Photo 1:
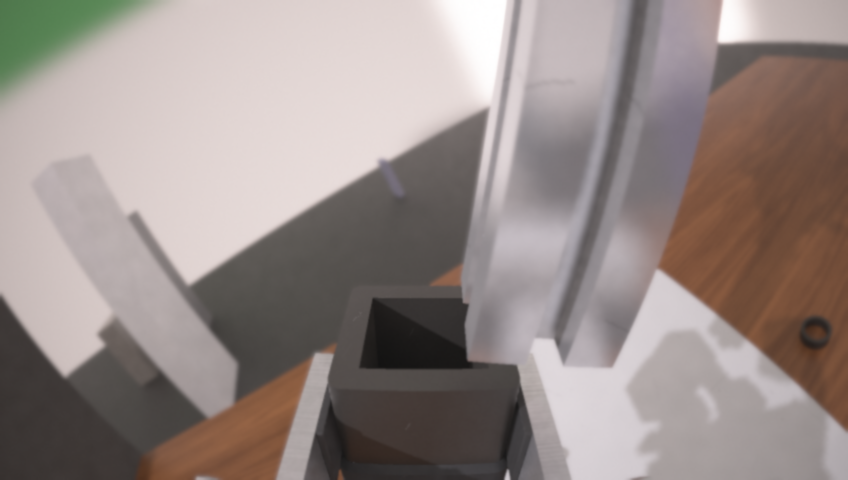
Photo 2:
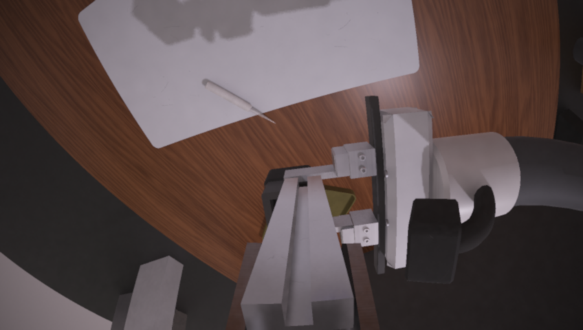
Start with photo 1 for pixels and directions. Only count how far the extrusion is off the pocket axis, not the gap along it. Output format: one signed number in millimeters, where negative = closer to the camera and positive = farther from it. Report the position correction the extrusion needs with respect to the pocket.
9.1
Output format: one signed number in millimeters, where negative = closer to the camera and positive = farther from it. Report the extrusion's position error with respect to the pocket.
-9.1
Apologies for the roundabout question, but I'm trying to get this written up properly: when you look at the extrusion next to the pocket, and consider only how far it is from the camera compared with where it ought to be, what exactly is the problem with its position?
It's too close to the camera
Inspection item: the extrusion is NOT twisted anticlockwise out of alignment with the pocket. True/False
True
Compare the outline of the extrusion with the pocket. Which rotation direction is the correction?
Counterclockwise
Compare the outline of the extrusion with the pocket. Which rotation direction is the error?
Clockwise
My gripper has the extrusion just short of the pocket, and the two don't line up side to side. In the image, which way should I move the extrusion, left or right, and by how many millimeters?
Left, 17.2 mm
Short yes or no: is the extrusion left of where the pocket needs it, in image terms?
No
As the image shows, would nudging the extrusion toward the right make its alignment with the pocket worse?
Yes
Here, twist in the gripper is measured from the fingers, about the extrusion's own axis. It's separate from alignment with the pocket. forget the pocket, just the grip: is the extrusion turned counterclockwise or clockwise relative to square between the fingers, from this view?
counterclockwise
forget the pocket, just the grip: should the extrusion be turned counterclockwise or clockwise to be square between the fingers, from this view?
clockwise
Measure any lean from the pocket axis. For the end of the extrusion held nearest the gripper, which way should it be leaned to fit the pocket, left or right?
left
